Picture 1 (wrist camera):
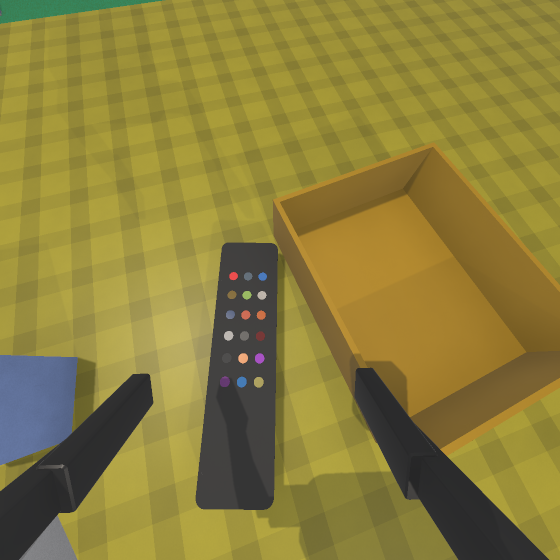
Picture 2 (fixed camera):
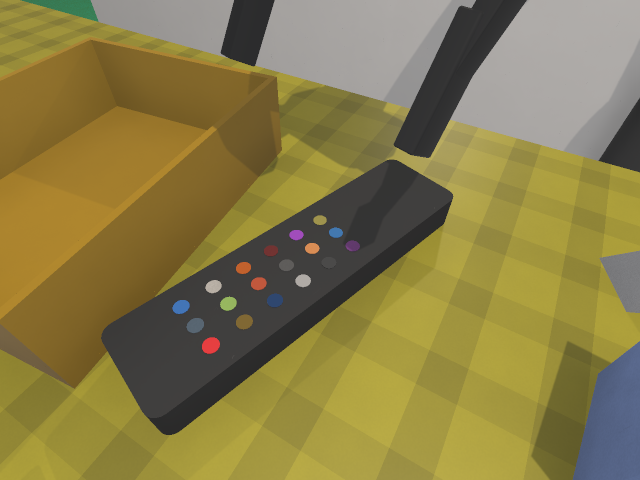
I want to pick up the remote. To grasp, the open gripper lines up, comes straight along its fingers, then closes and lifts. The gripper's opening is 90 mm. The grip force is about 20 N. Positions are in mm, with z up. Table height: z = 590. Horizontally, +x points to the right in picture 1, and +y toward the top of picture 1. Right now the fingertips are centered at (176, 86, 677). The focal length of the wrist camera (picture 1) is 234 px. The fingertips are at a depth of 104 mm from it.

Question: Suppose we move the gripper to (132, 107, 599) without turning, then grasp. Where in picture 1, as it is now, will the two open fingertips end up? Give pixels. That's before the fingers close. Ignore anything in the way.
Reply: (150, 349) and (265, 347)

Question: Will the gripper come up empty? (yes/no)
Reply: yes

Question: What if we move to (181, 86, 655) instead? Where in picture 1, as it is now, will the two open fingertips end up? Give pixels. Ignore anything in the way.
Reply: (183, 384) and (351, 379)

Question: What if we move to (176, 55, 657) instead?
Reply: (161, 456) and (348, 450)

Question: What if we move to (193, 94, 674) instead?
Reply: (195, 369) and (387, 364)

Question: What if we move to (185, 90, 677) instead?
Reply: (175, 379) and (374, 374)
